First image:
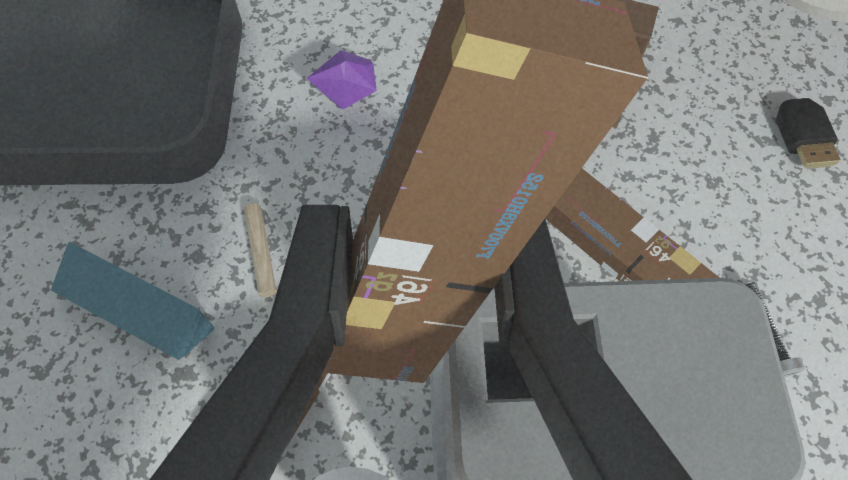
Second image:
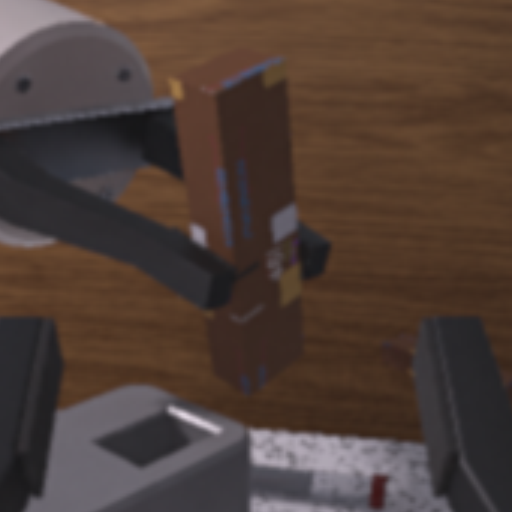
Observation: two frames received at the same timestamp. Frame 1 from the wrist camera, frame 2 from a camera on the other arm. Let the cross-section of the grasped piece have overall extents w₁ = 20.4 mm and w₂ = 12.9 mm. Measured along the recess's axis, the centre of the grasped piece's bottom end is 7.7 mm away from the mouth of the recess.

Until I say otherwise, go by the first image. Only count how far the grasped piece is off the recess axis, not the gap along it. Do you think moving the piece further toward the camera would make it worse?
Yes
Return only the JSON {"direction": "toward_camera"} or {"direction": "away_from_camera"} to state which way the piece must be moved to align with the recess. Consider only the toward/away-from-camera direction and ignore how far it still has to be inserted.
{"direction": "away_from_camera"}
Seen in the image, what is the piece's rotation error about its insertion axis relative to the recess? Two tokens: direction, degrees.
clockwise 2
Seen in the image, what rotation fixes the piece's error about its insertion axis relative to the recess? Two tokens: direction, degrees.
anticlockwise 2
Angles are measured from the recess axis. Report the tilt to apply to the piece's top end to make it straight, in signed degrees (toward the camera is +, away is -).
+13°
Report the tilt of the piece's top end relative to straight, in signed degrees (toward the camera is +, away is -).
-13°
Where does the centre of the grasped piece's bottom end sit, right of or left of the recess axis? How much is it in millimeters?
34 mm left
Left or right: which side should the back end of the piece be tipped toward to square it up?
Left
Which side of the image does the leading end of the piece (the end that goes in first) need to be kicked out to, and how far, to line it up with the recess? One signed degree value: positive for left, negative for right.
-15°
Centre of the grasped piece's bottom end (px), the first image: [374, 347]
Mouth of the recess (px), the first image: [542, 356]
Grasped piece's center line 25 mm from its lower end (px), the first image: [408, 283]
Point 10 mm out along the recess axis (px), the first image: [550, 342]
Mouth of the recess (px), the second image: [156, 435]
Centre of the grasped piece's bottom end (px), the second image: [259, 364]
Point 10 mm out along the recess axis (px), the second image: [155, 397]
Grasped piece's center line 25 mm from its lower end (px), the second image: [251, 286]
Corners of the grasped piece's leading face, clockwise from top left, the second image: [213, 374], [267, 334], [304, 354], [249, 397]
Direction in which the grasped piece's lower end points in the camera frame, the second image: [0.09, 0.74, 0.66]
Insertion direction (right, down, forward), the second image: [0.00, 0.92, 0.39]
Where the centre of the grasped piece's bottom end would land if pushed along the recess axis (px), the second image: [258, 391]
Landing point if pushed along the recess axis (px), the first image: [376, 358]
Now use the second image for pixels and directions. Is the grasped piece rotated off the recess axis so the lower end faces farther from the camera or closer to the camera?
Farther
